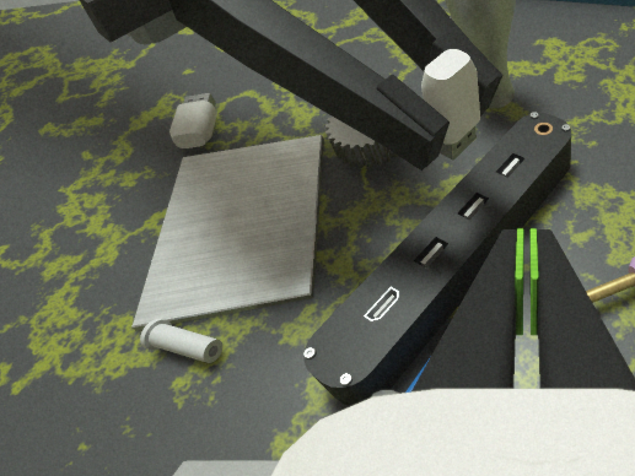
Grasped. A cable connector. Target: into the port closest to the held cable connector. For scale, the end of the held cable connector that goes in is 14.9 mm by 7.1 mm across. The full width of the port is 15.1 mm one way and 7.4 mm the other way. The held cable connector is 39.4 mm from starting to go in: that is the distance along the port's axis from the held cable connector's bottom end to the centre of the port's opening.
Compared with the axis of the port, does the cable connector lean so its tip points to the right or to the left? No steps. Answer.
left
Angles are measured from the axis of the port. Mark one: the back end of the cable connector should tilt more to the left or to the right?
left
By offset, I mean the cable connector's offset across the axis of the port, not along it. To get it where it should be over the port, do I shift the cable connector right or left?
right
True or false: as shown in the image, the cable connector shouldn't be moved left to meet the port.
True
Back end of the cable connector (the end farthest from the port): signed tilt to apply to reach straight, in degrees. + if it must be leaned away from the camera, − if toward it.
3°
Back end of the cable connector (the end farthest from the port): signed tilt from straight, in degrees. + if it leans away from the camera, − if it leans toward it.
-3°
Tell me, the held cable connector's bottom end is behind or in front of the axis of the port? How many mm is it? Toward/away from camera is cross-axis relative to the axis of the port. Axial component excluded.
2.0 mm in front
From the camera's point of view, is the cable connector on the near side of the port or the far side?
The near side.
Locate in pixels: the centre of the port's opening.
(473, 205)
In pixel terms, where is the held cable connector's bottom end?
(458, 145)
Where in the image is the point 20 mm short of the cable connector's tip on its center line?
(453, 106)
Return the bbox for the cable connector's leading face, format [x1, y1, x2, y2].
[438, 130, 477, 161]
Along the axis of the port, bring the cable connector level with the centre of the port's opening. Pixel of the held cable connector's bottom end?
(471, 209)
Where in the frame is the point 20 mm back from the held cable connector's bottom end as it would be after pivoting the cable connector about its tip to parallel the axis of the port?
(449, 104)
